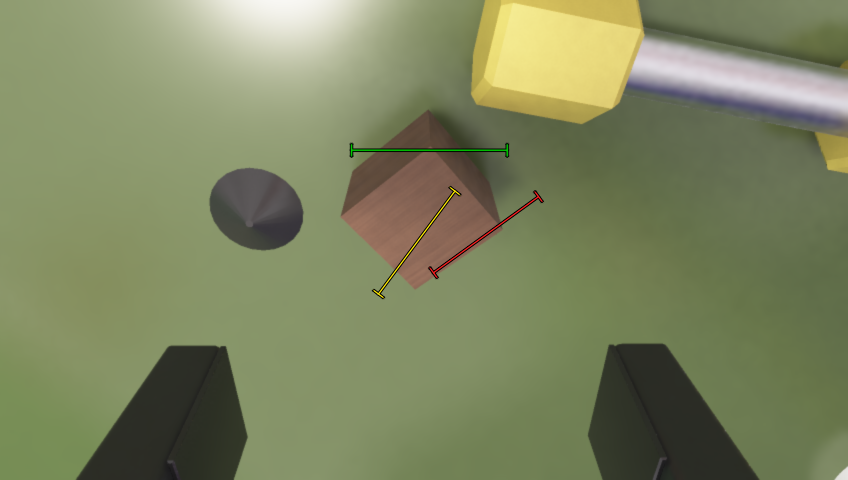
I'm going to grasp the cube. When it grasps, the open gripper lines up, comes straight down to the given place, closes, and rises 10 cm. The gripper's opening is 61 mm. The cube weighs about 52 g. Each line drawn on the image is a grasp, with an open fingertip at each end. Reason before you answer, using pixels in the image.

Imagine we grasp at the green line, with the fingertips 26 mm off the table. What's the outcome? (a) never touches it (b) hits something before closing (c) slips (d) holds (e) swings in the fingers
Open fingertips: [351, 150] and [507, 150]
Way in: clear.
The fingers overlap it by 18 mm from their tips.
They meet a corner or a slope.
That's too steep for friction to hold.
Answer: c
